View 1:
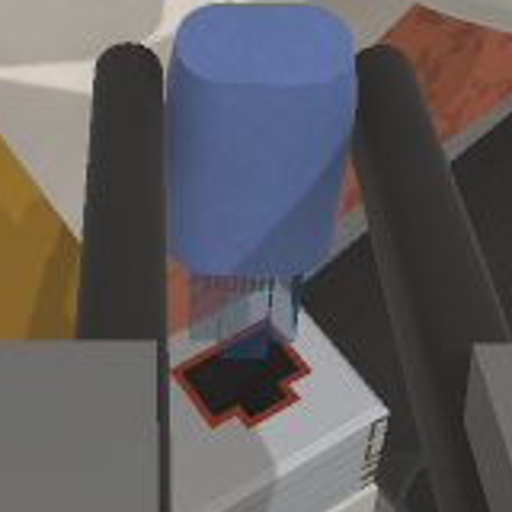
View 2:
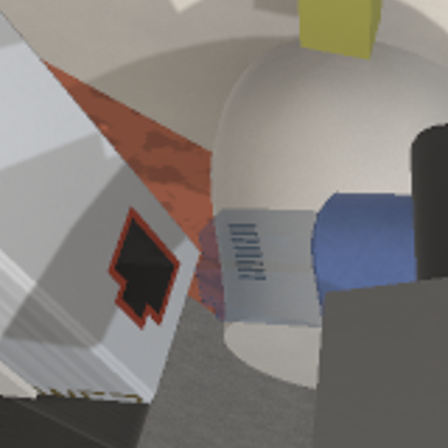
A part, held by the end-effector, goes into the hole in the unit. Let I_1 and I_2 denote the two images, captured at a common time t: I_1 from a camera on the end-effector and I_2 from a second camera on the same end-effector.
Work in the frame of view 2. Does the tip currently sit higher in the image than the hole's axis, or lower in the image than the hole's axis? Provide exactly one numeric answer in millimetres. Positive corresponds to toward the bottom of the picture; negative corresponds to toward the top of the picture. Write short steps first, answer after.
Tip at (218, 264), hole at (145, 267)
Gap along the axis ≈ 9.7 mm
Pushed straight in, it lands at (147, 260)
Its miss has a component of 6.5 px toward the top of the picture
Scale that way ≈ 8.3 px/mm
Offset = 6.5 / 8.3 = 0.8 mm
Answer: -0.8
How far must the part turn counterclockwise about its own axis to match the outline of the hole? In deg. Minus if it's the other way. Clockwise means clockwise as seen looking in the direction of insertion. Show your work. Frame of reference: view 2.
Across its tip, its midline runs from (209, 220) to (227, 306)
Matched to the hole, that would run from (198, 239) to (237, 287)
So it's rolled about 33° clockwise
Answer: 33
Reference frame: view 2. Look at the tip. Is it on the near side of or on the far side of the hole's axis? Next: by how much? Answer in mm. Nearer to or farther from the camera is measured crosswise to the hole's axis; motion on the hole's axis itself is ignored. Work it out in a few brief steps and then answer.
View 2: tip at (218, 264), hole at (145, 267)
View 1: tip at (240, 317), hole at (240, 371)
Let g be the gap along the axis, d the offset away from view 2's camera, and s the offset downward in view 2
s ≈ -0.8 mm
In view 2 it looks 8.5 mm out along the axis: 0.85 g + 0.52 d = 8.5
In view 1 it looks 5.8 mm out along the axis: 0.55 g + 0.77 d - 0.33 s = 5.8
Solving: g = 9.9 mm, d = 0.1 mm
Answer: far side, 0.1 mm
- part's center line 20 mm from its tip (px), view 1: (250, 202)
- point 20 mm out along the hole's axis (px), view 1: (250, 265)
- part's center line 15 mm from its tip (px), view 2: (335, 269)
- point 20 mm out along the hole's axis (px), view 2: (296, 274)
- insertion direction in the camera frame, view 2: [-0.93, -0.02, 0.36]
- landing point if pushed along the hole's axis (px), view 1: (235, 366)
